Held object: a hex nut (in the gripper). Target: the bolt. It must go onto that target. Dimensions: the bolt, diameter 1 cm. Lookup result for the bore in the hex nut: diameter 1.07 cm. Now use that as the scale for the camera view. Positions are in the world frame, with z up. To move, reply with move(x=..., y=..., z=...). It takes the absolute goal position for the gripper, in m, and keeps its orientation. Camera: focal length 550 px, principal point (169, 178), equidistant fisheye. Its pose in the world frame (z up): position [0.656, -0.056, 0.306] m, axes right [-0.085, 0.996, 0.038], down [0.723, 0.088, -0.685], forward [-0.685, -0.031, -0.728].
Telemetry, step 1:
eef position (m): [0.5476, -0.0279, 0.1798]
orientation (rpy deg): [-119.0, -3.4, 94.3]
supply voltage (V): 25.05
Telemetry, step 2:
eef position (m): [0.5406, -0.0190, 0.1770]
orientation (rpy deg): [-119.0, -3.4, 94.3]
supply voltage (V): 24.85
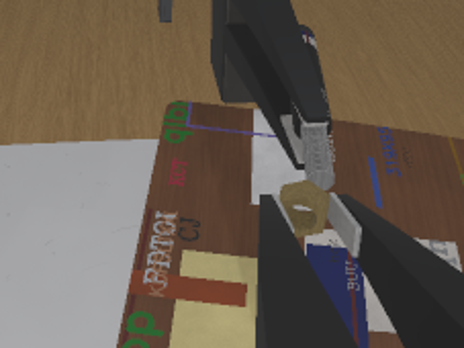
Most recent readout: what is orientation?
[-119.0, -3.4, 94.3]
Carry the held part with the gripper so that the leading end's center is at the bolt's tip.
move(x=0.5338, y=-0.0134, z=0.1792)
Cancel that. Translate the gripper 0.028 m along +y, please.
move(x=0.5406, y=0.0090, z=0.1770)
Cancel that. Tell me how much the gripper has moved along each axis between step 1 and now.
[-0.0070, 0.0089, -0.0028]
